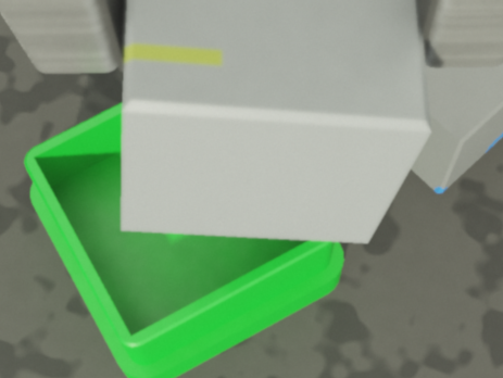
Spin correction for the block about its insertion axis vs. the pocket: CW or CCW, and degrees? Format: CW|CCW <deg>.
CCW 29.0
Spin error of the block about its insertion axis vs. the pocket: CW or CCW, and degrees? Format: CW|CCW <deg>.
CW 29.0
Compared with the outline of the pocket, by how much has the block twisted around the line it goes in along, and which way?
Clockwise, 29.0°.
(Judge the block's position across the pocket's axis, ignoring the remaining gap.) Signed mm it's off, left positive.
-10.4 mm
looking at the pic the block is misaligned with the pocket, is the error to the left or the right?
to the right
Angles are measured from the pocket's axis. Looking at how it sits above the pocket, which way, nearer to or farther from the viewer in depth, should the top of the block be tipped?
Toward the viewer
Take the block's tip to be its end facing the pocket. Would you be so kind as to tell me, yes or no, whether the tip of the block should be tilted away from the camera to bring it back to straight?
Yes
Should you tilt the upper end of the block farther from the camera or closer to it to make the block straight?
closer
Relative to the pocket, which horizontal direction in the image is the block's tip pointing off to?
Left
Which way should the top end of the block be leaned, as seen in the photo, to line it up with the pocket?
Left
